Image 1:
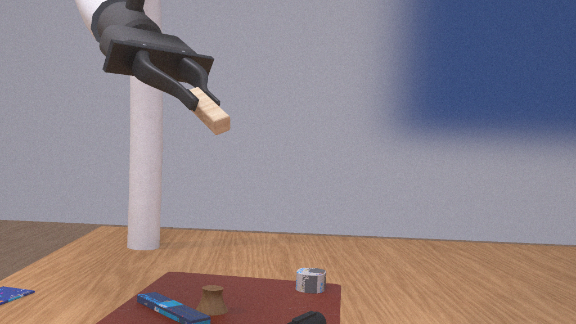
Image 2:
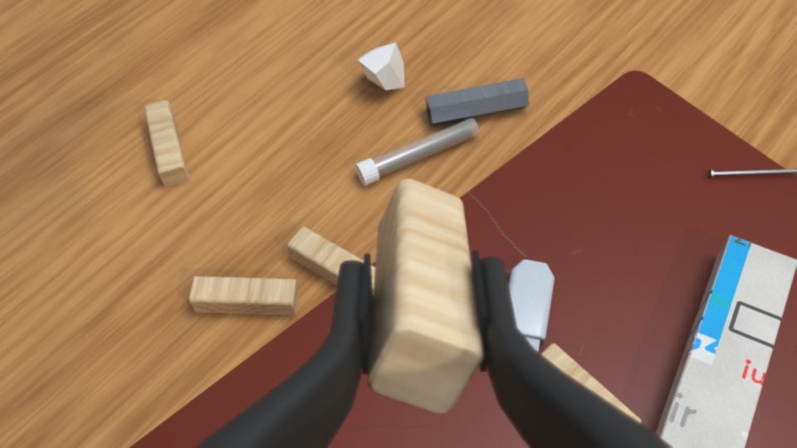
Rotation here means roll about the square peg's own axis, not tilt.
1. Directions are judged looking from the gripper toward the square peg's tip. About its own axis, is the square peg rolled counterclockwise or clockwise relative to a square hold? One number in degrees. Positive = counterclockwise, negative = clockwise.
-25
